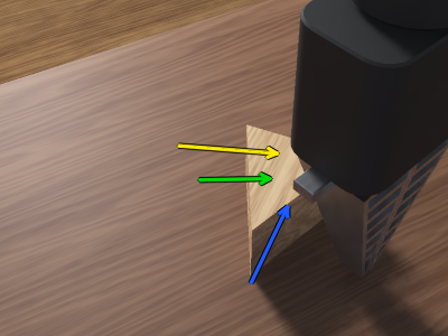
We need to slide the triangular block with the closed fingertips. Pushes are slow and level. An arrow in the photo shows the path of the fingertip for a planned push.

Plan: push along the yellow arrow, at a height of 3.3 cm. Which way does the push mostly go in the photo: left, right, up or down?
right

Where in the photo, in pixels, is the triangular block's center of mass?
(282, 191)

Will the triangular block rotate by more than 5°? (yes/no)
yes
